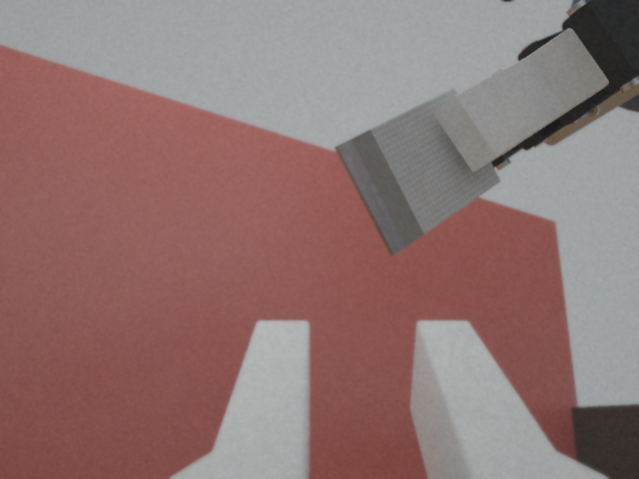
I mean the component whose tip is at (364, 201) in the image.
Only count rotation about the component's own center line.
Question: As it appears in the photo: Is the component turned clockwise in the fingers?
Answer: yes

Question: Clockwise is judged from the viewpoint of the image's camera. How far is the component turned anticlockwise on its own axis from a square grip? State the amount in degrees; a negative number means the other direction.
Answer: -10

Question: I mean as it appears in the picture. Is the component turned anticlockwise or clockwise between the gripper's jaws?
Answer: clockwise

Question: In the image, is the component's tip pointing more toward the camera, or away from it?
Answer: toward
